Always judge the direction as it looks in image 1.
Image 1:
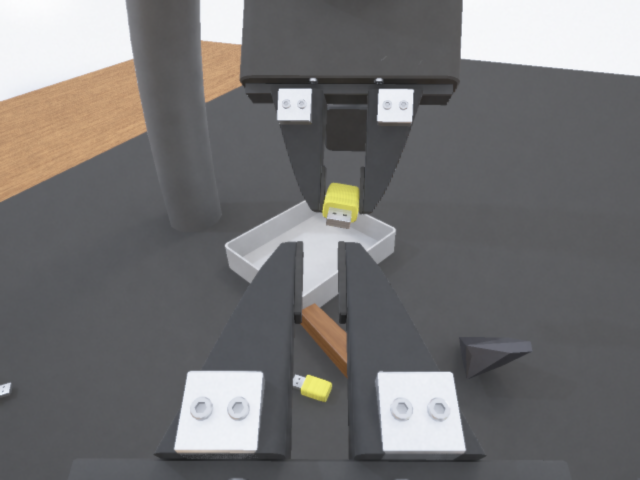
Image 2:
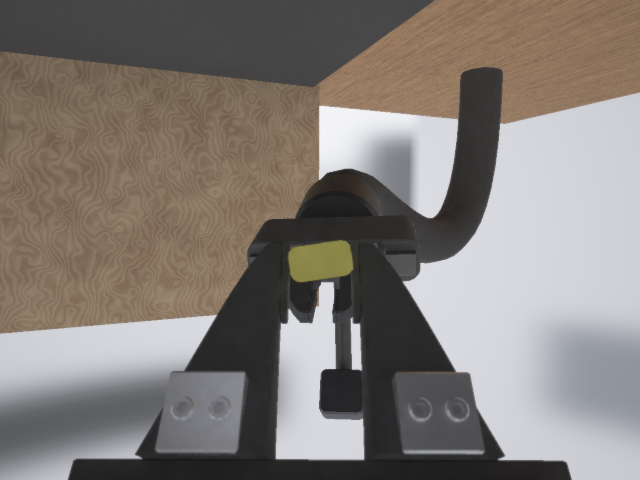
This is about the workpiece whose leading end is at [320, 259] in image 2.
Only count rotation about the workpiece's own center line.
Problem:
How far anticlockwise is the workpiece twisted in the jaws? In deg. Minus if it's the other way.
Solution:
-9
